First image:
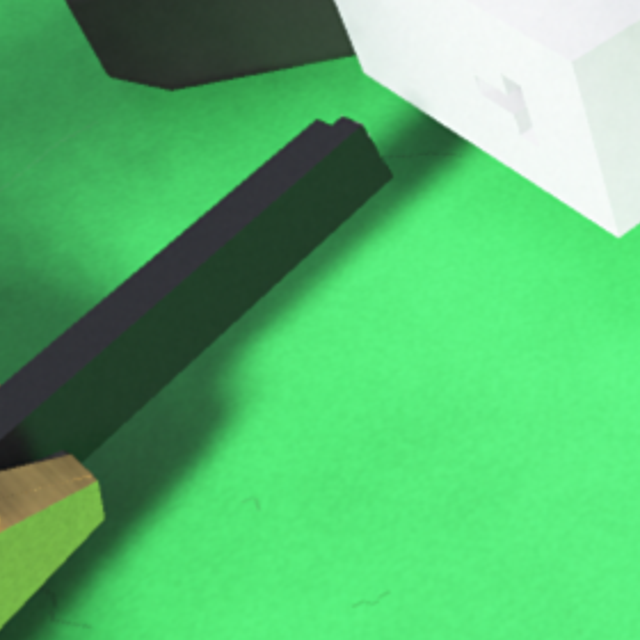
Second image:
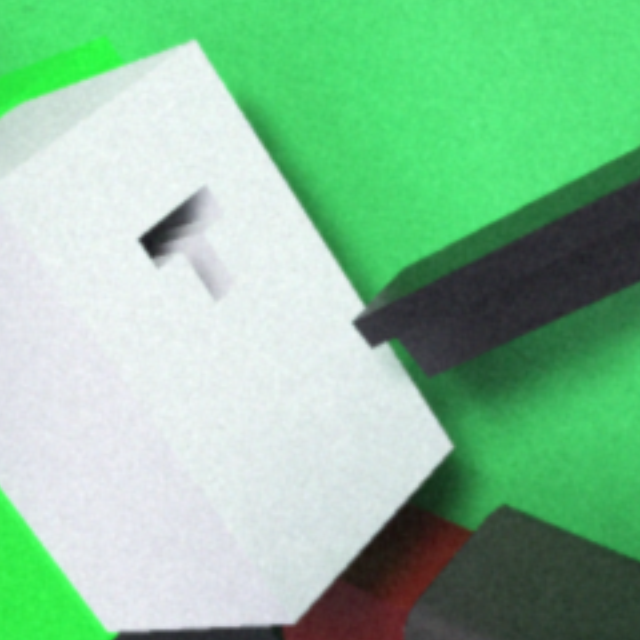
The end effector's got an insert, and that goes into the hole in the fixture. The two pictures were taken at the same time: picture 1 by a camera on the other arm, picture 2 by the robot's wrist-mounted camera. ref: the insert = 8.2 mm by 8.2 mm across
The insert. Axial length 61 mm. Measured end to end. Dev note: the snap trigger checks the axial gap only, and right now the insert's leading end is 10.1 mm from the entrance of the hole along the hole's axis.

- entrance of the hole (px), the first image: (503, 100)
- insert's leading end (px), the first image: (350, 138)
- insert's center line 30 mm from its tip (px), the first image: (102, 354)
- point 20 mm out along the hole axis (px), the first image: (325, 210)
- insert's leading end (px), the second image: (405, 333)
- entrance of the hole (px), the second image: (199, 252)
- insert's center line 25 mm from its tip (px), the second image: (611, 233)
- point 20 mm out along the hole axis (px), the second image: (355, 214)
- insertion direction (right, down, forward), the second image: [-0.77, 0.16, 0.62]
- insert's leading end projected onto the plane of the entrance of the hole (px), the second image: (328, 347)
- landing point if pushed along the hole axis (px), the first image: (433, 88)
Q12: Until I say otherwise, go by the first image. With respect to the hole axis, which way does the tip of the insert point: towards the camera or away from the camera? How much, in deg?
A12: away, 3 degrees
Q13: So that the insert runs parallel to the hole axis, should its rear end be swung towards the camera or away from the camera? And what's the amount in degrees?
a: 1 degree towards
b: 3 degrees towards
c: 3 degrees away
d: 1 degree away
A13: c
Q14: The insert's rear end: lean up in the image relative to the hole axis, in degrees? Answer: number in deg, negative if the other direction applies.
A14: -10
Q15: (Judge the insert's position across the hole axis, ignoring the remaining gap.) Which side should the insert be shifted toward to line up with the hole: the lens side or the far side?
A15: the lens side
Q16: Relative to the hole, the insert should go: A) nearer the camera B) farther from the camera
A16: A
